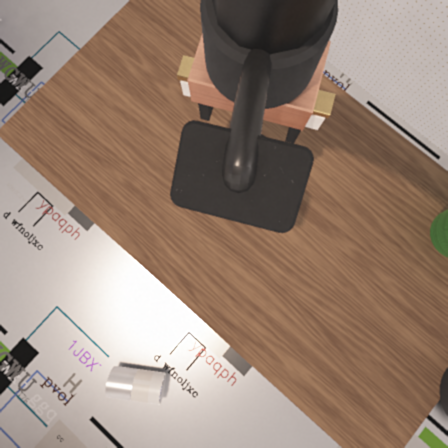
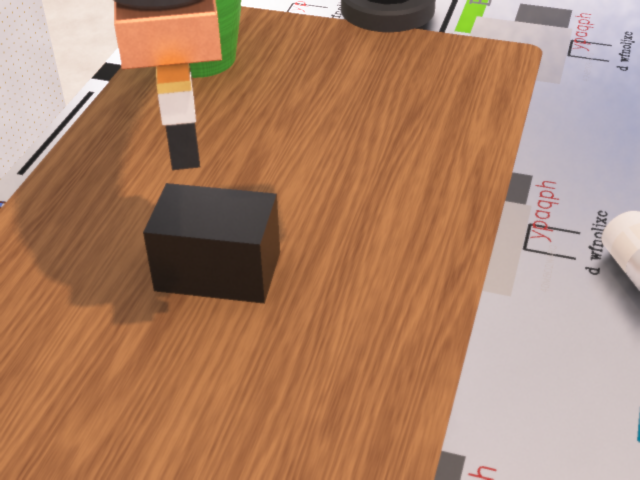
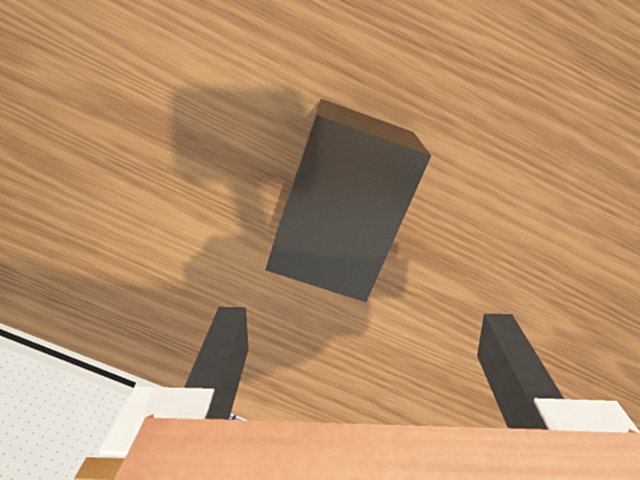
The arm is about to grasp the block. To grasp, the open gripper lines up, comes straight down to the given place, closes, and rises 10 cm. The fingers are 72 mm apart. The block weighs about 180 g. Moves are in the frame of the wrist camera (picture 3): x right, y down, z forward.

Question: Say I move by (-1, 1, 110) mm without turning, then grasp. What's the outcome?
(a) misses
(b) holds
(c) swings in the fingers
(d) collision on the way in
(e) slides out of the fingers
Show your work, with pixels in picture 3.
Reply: Open fingertips: (275, 292) and (409, 295)
Their height above the table: 25 mm
Way in: clear.
Between the pads: nothing. They close 3 mm to the side of it.
Answer: a
